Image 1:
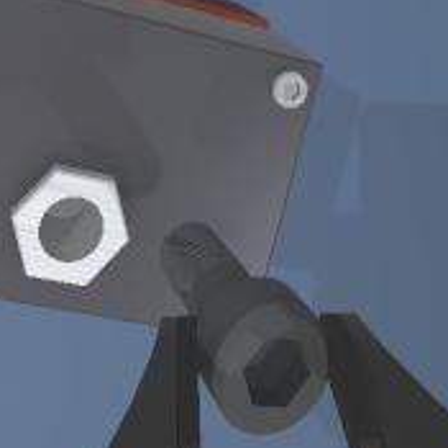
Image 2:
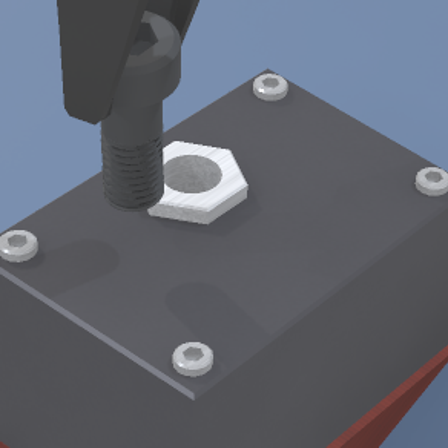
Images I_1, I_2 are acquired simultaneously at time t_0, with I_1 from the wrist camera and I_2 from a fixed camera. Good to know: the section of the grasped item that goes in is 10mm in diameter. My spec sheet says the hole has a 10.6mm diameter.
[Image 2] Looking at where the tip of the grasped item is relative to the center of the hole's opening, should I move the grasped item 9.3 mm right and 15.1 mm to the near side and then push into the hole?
No. That move goes the wrong way. Tilt the grasped item's tail end 2.5° right and 5.4° to the far side, pivoting on its tip. Shift the grasped item 9.3 mm right and 15.1 mm to the far side. Then push it straight in.
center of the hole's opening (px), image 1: (71, 229)
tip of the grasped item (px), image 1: (188, 251)
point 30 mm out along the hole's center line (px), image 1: (86, 324)
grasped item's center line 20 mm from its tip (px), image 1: (233, 313)
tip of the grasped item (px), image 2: (133, 192)
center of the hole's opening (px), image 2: (191, 173)
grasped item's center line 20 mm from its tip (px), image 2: (131, 105)
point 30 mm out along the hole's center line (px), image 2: (199, 36)
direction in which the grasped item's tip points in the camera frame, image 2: [-0.16, 0.75, 0.65]
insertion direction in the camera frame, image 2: [-0.19, 0.80, 0.56]
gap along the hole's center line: 8.4 mm
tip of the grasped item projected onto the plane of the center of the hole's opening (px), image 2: (132, 230)
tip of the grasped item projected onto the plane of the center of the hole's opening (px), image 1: (178, 230)
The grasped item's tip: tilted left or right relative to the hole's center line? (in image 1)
left
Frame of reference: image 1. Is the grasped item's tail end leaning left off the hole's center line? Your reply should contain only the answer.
no
